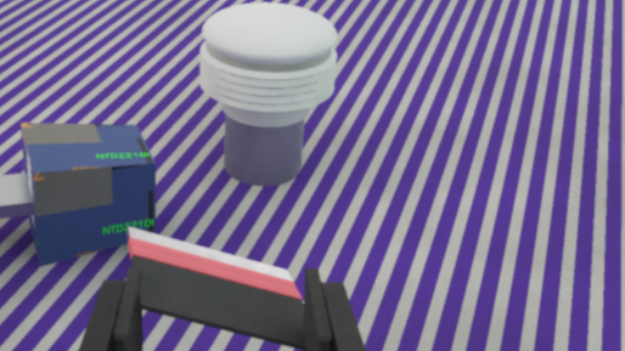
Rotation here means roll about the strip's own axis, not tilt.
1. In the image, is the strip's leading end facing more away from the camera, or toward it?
Away
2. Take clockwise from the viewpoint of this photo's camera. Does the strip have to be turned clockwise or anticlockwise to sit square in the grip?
Anticlockwise
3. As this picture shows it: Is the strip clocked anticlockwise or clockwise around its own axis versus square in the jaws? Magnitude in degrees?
Clockwise, 19.4 degrees
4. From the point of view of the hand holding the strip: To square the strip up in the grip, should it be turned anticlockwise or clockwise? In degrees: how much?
Anticlockwise, 19.4 degrees
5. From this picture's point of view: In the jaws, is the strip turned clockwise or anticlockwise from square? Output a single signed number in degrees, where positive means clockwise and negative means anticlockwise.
19.4
